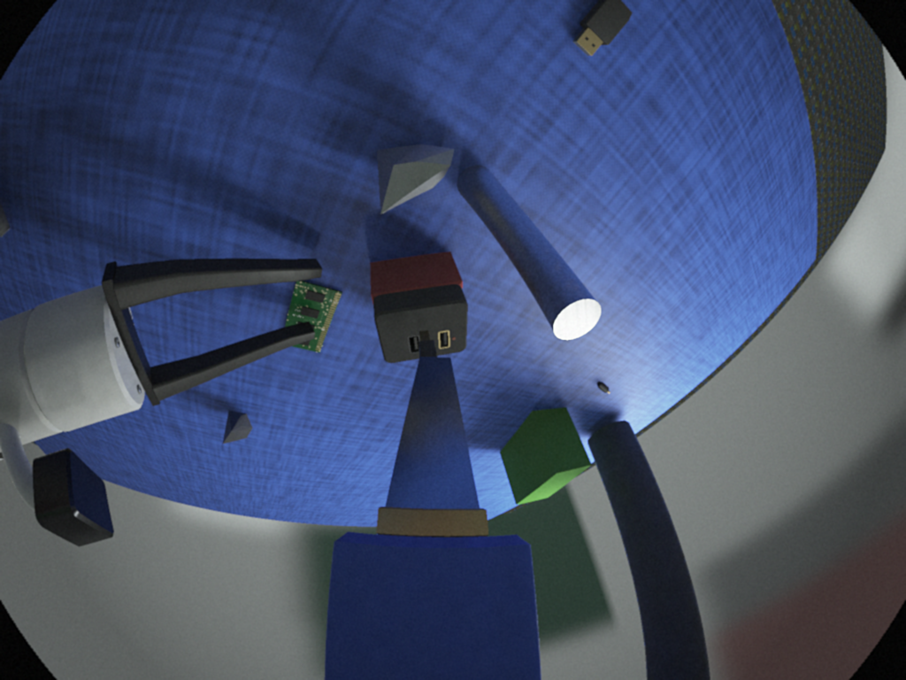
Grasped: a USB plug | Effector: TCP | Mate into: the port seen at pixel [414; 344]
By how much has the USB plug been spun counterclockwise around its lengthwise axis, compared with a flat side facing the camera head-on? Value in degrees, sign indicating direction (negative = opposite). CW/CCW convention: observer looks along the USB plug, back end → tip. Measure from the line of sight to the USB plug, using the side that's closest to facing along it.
-6

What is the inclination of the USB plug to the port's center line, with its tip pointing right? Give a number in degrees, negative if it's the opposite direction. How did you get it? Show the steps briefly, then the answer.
Tip at (424, 340)
10 mm back along its center line: (426, 352)
If it were straight, that would be at (427, 354)
The difference has a component of 0.6 px left
At about 2.06 px/mm, that's 0.6 / 2.06 = 0.3 mm
Its back end leans asin(0.3 / 10) = 2° that way, so its tip points right
Final answer: +2

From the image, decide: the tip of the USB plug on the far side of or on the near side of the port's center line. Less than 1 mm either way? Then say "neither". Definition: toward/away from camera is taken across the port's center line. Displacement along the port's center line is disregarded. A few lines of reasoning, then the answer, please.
Tip at (424, 340), port at (414, 344)
Gap along the axis ≈ 8.2 mm
Pushed straight in, it lands at (421, 328)
Its miss has a component of 14.1 px to the near side
Scale that way ≈ 1.29 px/mm
Offset = 14.1 / 1.29 = 10.9 mm
Final answer: near side

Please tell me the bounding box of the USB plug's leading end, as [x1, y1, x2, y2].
[419, 330, 428, 349]

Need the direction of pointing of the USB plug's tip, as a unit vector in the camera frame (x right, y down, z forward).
[-0.17, -0.59, 0.79]
